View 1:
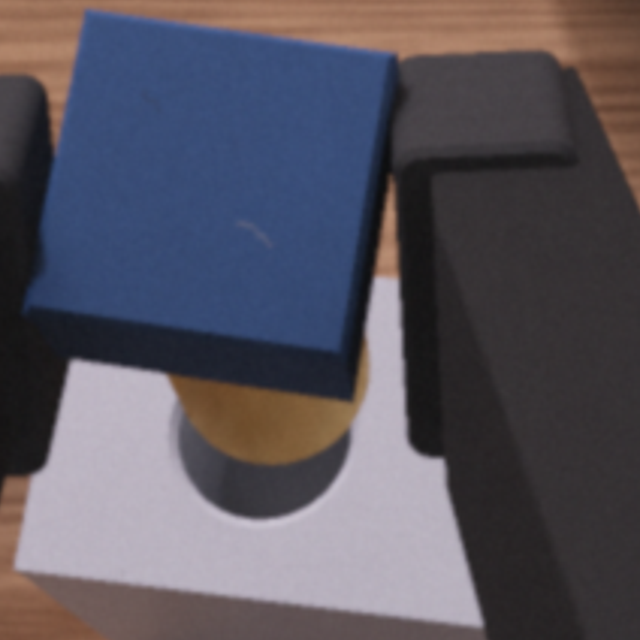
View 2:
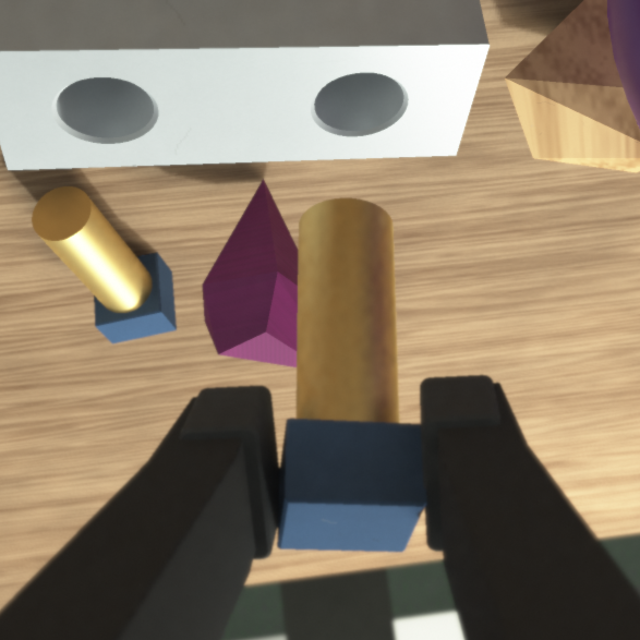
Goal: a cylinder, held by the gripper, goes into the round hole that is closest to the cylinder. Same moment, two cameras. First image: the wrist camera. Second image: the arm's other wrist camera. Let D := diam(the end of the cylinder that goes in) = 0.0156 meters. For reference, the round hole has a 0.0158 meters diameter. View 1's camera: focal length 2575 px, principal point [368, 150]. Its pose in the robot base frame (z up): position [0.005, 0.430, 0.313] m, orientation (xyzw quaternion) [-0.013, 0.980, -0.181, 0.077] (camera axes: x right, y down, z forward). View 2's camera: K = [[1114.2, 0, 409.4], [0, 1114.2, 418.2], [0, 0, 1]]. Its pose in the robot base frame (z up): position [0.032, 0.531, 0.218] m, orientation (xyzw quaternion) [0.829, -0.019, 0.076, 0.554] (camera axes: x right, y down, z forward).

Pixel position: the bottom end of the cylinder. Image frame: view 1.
[272, 367]
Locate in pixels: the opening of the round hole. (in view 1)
[263, 431]
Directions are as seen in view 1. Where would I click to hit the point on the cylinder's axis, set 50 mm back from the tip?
[216, 193]
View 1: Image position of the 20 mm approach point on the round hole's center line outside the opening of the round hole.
[218, 368]
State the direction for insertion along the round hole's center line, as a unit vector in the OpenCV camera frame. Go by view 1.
[0.15, 0.36, 0.92]
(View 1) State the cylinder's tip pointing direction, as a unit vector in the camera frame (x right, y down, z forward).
[0.03, 0.29, 0.96]
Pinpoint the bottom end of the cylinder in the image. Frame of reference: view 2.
[346, 227]
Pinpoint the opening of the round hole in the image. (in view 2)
[359, 105]
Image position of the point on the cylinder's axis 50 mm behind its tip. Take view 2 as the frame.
[348, 510]
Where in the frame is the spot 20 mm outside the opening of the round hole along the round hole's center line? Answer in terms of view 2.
[375, 202]
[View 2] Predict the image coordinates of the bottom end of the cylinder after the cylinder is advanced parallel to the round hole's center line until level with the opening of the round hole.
[327, 103]
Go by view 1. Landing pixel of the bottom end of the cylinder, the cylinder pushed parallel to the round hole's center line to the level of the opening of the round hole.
[324, 446]
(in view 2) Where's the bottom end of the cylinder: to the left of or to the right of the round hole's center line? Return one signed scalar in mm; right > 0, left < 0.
-5
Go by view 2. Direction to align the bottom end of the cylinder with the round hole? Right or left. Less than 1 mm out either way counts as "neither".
Right
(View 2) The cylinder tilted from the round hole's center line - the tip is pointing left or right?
Right
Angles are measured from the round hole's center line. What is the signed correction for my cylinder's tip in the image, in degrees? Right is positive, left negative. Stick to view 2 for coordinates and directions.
-6°
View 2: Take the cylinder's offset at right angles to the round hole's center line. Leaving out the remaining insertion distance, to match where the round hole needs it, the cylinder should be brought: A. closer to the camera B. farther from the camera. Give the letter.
B
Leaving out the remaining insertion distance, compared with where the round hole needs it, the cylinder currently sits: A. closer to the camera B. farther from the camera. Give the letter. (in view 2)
A
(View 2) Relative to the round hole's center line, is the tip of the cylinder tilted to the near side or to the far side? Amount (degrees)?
Far side, 4°
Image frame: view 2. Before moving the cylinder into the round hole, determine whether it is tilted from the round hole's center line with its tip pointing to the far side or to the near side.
Far side
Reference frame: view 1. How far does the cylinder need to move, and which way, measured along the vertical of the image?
2 mm toward the top
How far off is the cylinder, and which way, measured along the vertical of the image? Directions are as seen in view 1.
2 mm toward the bottom
